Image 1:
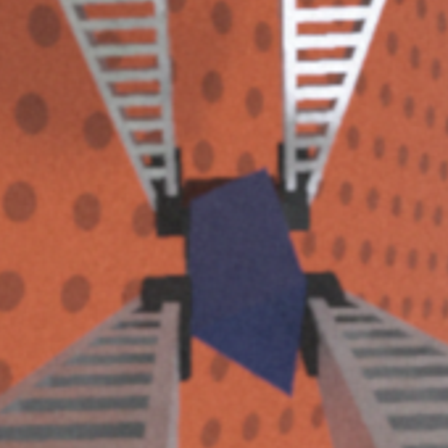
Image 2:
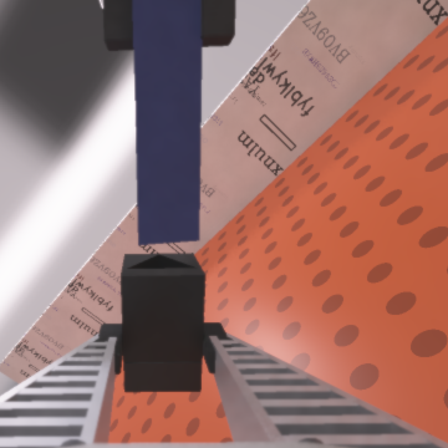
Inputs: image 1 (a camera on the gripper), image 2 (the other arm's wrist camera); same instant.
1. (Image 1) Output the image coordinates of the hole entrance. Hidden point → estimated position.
(236, 263)
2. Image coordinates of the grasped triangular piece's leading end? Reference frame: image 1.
(238, 204)
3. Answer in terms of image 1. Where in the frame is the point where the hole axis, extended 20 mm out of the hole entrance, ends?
(239, 286)
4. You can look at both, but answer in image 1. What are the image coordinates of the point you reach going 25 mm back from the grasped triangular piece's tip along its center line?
(244, 236)
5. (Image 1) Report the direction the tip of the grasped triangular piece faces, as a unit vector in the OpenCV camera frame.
[-0.02, -0.29, 0.96]
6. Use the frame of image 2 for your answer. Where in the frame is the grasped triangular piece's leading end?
(161, 241)
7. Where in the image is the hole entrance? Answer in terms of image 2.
(160, 263)
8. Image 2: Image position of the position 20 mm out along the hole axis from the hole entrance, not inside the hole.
(160, 209)
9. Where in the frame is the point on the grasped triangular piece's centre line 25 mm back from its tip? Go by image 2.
(160, 158)
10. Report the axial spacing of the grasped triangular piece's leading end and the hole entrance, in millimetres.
12.2
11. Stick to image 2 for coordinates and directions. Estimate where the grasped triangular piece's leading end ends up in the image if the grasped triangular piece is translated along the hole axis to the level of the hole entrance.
(161, 278)
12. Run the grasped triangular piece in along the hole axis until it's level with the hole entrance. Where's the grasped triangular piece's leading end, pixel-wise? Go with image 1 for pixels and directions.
(236, 194)
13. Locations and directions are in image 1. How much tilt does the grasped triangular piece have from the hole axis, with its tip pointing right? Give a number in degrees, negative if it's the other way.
-1
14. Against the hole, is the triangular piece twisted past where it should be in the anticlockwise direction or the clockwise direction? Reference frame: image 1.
anticlockwise
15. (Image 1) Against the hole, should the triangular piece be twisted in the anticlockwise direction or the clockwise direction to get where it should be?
clockwise
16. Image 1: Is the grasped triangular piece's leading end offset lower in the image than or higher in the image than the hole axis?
higher
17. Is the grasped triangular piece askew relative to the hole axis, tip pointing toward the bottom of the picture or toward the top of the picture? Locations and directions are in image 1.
up
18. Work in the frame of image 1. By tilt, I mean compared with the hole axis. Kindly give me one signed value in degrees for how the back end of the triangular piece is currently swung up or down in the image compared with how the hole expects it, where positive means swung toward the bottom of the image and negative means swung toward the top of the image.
+5°
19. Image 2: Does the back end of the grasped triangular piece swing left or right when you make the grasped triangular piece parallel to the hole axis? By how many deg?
1 degree right
